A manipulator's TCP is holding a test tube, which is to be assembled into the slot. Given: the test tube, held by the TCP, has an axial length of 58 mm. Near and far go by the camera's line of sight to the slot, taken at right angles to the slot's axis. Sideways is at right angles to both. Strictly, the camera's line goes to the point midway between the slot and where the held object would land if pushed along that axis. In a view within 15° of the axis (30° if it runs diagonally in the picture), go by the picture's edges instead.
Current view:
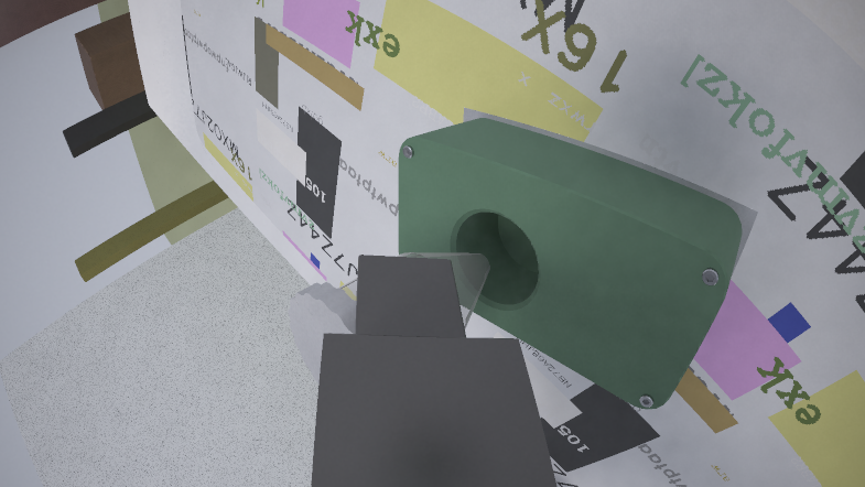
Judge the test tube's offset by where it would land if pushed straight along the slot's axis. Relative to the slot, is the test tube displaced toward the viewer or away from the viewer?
Away from the viewer
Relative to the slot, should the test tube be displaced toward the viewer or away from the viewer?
Toward the viewer
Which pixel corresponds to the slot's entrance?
(492, 261)
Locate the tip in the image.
(480, 264)
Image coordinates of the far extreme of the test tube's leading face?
(473, 268)
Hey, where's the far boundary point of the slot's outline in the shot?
(464, 280)
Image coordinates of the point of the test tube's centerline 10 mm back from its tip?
(460, 277)
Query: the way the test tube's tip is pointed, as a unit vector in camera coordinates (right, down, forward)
[0.71, -0.42, 0.57]
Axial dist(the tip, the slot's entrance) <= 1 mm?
yes
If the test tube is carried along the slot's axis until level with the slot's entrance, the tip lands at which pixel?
(480, 263)
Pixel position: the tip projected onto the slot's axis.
(492, 261)
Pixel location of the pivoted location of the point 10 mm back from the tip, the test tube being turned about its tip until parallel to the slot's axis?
(460, 277)
